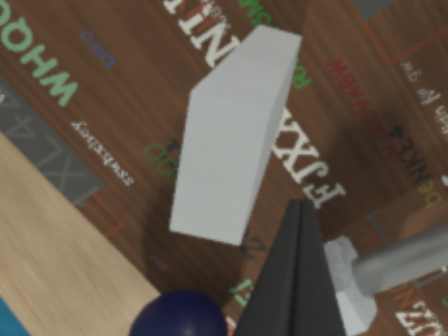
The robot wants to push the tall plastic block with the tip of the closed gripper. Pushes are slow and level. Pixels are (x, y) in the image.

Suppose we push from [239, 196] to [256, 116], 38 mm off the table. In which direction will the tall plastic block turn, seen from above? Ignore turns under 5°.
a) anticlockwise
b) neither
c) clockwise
b
